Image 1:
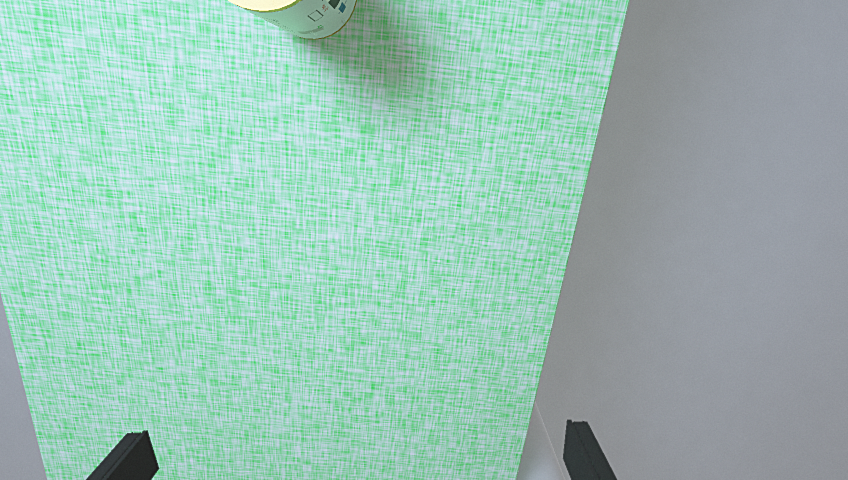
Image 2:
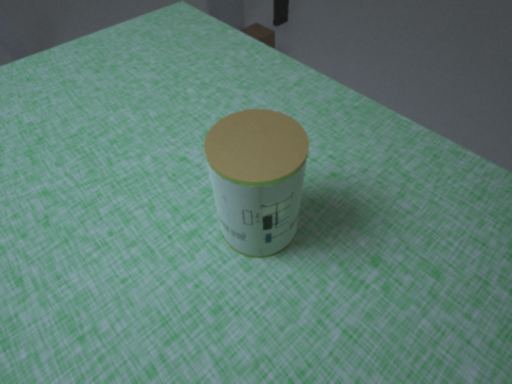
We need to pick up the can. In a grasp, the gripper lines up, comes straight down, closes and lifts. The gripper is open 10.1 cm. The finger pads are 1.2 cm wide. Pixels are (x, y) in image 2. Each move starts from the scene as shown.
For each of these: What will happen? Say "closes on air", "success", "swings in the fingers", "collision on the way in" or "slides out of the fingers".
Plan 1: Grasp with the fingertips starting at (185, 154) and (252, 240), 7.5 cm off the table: slides out of the fingers
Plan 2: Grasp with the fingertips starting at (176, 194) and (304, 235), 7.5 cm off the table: slides out of the fingers
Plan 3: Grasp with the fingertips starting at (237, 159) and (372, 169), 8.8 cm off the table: collision on the way in
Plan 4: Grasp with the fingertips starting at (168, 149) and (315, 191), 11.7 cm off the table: closes on air
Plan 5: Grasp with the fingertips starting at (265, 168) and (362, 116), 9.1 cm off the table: collision on the way in
